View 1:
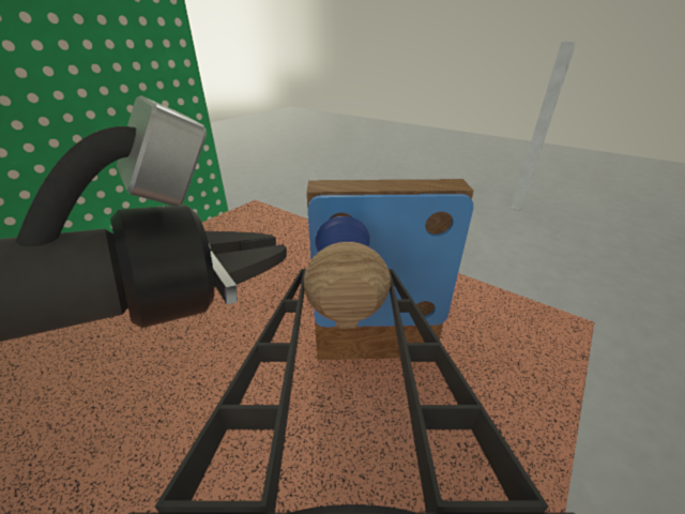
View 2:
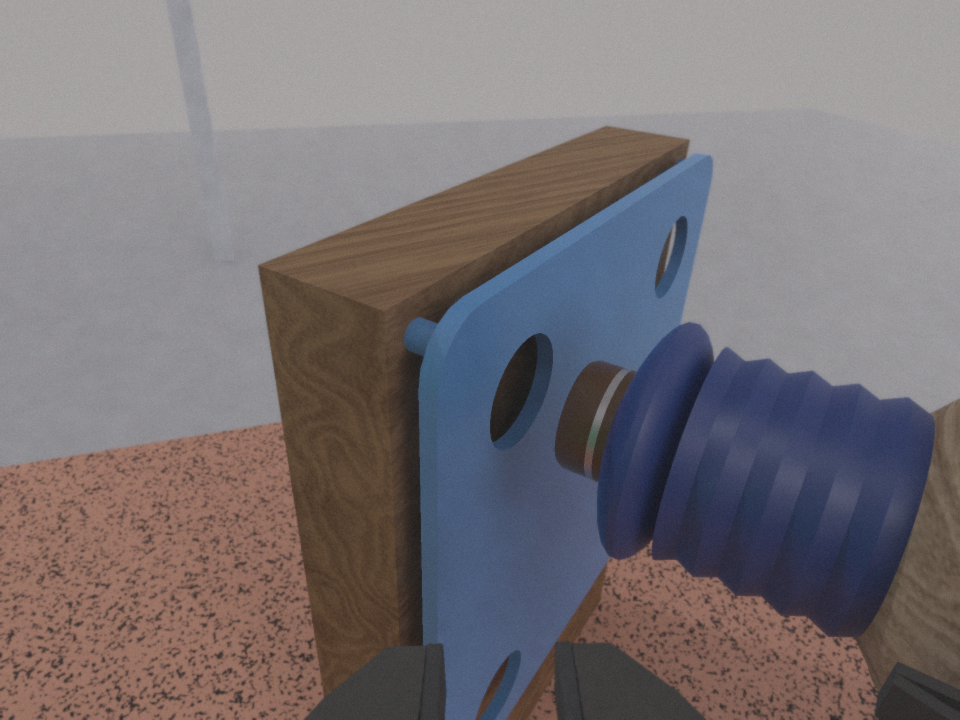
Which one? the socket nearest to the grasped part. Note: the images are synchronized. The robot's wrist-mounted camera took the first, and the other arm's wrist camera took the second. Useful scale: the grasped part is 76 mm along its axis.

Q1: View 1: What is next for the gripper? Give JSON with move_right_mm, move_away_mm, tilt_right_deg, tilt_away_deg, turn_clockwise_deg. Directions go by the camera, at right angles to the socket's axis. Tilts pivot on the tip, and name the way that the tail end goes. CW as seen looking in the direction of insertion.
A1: {"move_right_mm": 0.0, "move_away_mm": 0.2, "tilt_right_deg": -2, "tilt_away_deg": 1, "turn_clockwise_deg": 0}

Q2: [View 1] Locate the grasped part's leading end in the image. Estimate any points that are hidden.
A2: [341, 231]

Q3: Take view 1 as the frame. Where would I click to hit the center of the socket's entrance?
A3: [341, 225]

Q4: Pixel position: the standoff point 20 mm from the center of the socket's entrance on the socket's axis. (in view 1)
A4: [341, 238]

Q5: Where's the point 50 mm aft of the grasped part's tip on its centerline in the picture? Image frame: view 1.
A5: [345, 271]

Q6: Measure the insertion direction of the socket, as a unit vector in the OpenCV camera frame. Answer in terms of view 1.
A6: [-0.02, -0.55, 0.83]

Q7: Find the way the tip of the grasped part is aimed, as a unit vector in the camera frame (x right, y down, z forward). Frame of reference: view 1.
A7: [-0.05, -0.54, 0.84]

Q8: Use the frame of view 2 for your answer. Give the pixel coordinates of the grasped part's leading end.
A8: [578, 413]

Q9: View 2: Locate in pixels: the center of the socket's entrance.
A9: [523, 392]

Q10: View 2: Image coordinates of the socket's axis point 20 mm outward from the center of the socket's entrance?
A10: [633, 435]

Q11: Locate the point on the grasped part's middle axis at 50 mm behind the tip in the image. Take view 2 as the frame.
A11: [931, 538]

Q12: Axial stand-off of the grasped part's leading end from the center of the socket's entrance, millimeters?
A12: 10 mm

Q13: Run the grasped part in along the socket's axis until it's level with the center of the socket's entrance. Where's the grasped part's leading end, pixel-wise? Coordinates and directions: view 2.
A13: [523, 391]

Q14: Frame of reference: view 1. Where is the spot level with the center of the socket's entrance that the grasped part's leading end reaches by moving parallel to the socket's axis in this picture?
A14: [341, 225]

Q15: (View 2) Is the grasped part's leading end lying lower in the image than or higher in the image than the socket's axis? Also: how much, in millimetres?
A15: 0 mm
